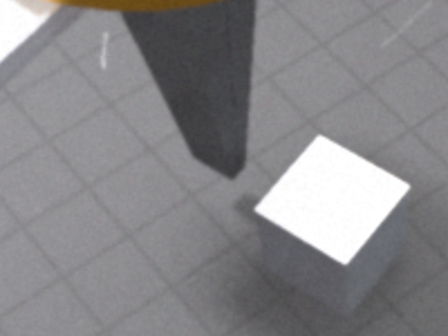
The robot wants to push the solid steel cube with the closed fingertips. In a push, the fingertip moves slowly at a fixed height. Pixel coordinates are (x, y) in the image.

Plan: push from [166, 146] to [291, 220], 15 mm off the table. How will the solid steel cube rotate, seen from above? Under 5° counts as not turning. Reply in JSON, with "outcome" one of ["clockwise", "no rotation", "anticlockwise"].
{"outcome": "anticlockwise"}
